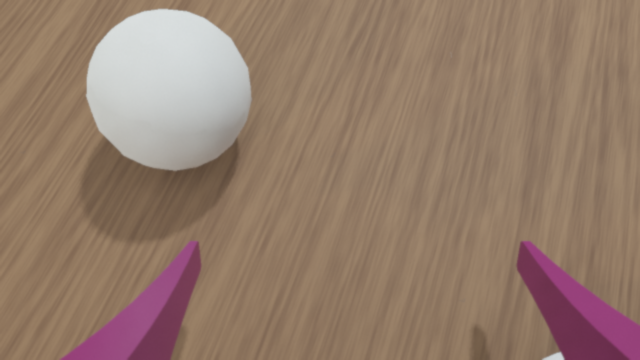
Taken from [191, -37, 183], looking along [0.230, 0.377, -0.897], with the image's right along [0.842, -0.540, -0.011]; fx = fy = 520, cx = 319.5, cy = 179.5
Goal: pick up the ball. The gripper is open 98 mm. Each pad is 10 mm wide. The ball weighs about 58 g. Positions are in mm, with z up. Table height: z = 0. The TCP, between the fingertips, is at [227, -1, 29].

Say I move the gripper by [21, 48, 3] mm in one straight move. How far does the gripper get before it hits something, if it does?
About 34 mm
